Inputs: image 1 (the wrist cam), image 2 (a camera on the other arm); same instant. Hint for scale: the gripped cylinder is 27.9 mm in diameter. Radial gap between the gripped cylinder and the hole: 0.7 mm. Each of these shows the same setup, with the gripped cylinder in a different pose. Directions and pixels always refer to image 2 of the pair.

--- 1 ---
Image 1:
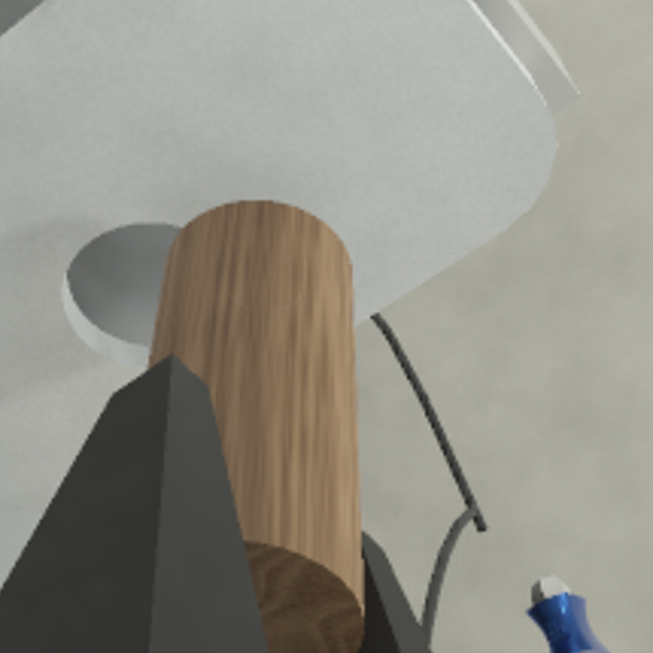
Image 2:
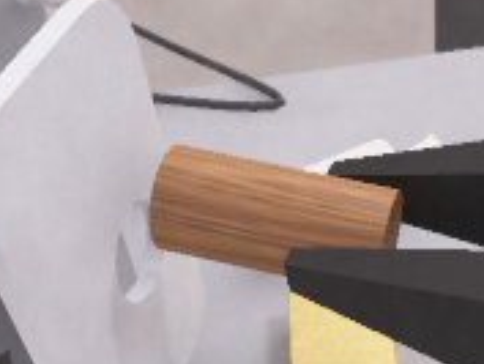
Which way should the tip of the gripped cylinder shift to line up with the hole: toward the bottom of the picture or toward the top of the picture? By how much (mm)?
down, 15 mm
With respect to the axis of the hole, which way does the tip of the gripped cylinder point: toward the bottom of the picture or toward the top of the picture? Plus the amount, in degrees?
up, 3 degrees

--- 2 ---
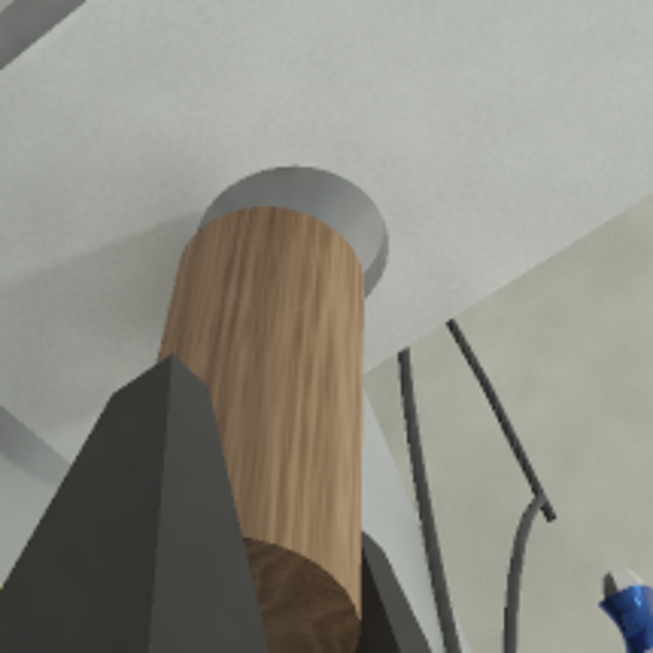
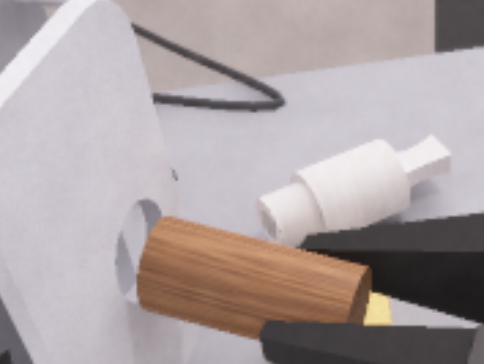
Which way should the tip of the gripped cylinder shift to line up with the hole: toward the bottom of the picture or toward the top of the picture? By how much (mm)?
up, 3 mm
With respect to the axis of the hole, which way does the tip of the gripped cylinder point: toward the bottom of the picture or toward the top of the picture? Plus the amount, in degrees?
up, 5 degrees

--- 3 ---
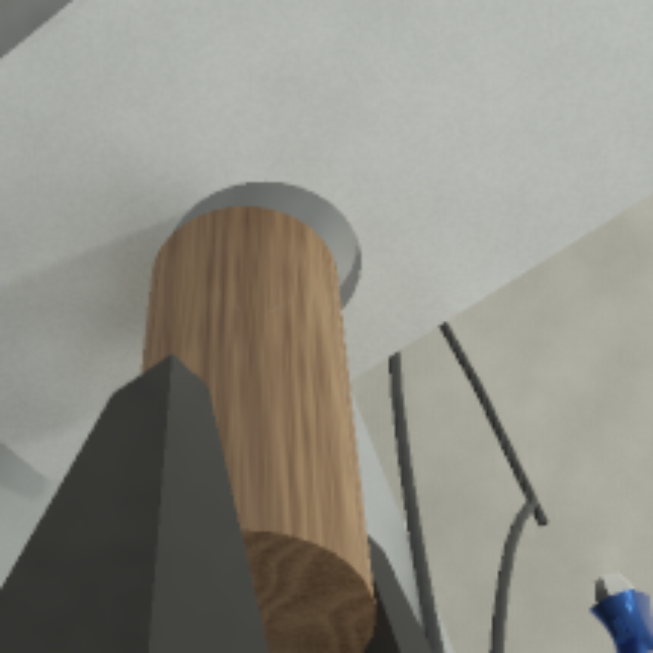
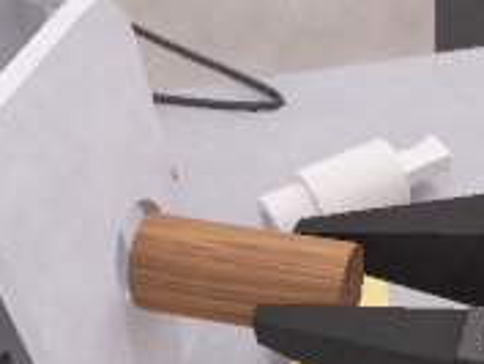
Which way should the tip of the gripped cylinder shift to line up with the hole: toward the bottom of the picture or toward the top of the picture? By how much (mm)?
up, 2 mm

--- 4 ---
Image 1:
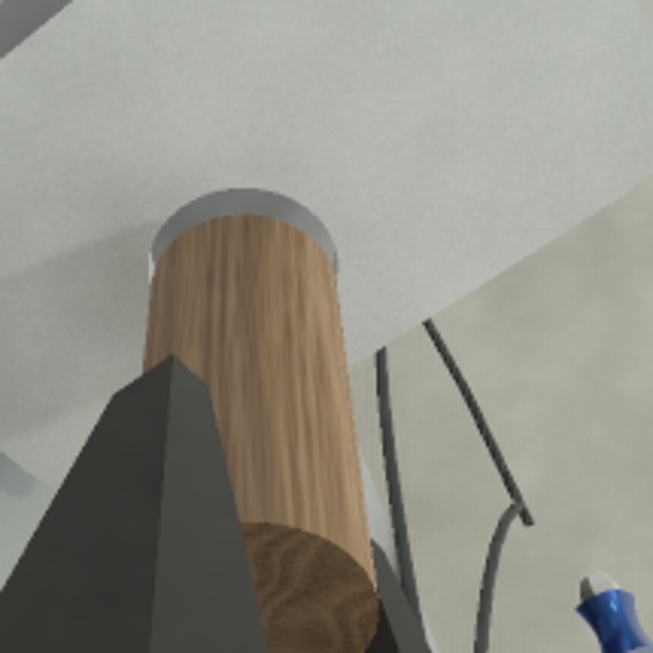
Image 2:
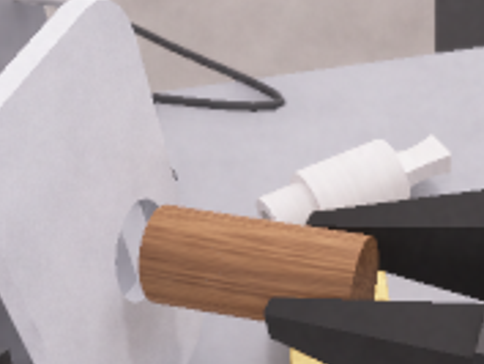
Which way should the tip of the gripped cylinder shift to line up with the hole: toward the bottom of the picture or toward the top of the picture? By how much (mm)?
0 mm
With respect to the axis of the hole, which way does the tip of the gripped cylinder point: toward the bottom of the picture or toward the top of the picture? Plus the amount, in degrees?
0 degrees

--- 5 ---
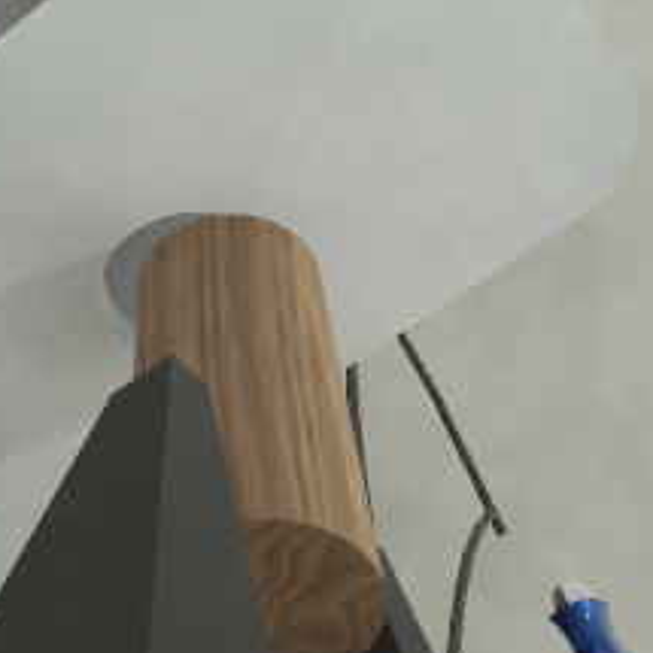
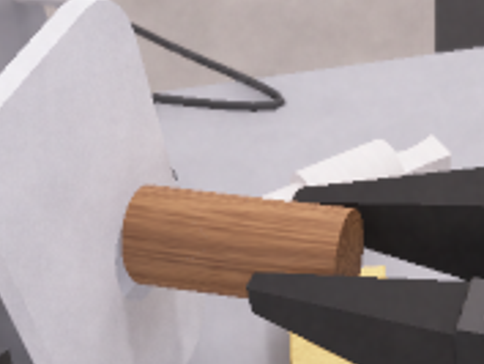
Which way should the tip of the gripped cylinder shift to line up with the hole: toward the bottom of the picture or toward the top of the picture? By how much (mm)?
down, 5 mm
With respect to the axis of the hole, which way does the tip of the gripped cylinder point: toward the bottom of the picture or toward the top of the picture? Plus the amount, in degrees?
down, 2 degrees

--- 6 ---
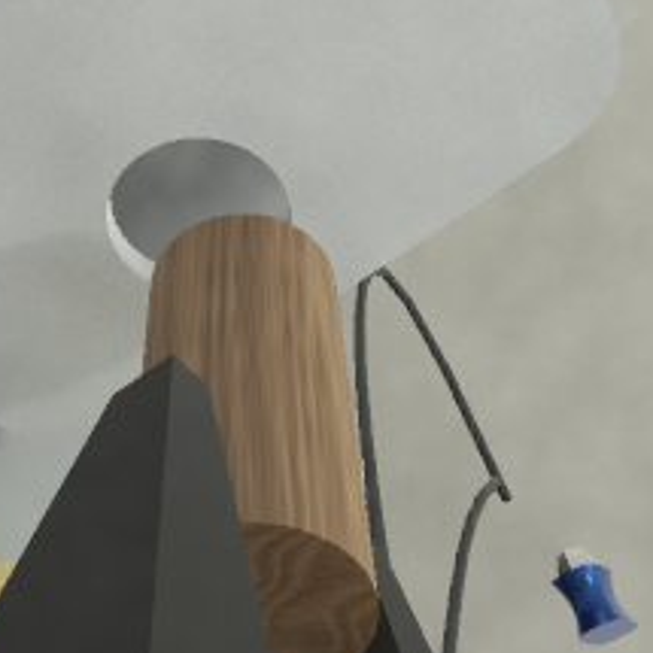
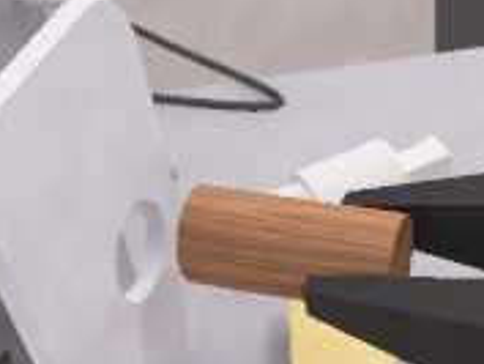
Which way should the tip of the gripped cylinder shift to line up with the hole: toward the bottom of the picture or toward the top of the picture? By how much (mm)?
down, 7 mm
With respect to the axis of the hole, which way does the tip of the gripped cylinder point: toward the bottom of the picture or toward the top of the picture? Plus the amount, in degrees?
0 degrees
